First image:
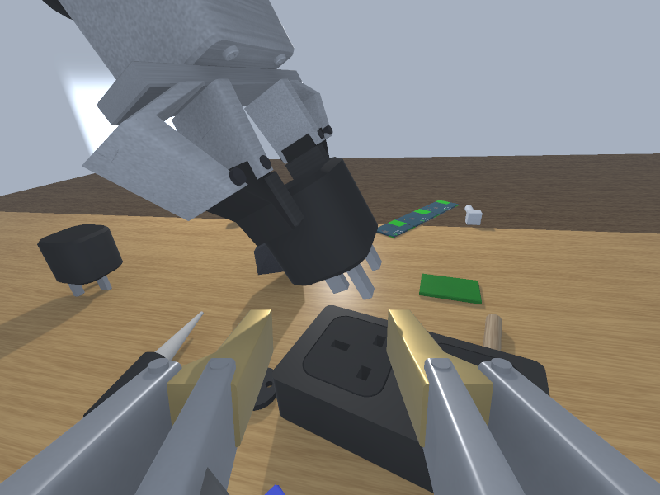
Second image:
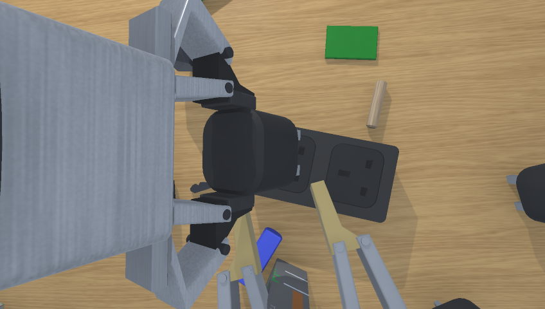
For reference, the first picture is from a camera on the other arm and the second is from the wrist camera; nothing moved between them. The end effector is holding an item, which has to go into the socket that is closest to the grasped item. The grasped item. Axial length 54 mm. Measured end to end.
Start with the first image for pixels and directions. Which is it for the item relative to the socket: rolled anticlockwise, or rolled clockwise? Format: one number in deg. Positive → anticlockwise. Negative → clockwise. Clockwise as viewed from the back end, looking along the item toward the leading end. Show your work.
Across its leading end, its midline runs from [335, 291] to [377, 278]
Matched to the socket, that would run from [336, 289] to [376, 281]
So it's rolled about 10° anticlockwise
Answer: 10
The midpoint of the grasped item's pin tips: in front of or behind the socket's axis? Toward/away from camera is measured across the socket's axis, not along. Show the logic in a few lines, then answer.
Leading end at [355, 285], socket at [354, 349]
Gap along the axis ≈ 34.8 mm
Pushed straight in, it lands at [356, 342]
Its miss has a component of 7.7 px away from the viewer
Scale that way ≈ 1.46 px/mm
Offset = 7.7 / 1.46 = 5.3 mm
Answer: behind
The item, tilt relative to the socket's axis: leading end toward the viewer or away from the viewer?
toward
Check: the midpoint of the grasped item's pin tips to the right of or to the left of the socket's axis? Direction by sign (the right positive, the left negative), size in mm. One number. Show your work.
Leading end at [355, 285], socket at [354, 349]
Gap along the axis ≈ 34.8 mm
Pushed straight in, it lands at [356, 342]
Its miss has a component of 2.6 px to the right
Scale that way ≈ 1.98 px/mm
Offset = 2.6 / 1.98 = 1.3 mm
Answer: 1.3
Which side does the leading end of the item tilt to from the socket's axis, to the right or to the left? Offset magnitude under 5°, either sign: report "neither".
right
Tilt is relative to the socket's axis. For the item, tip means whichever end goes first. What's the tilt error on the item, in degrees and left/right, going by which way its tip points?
27° right
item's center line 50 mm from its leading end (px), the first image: [298, 191]
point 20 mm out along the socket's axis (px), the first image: [353, 318]
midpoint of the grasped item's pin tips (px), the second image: [284, 152]
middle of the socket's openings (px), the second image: [286, 161]
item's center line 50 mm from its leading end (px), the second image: [233, 151]
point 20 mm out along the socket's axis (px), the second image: [285, 161]
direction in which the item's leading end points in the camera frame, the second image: [0.55, 0.00, 0.84]
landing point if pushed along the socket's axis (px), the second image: [287, 154]
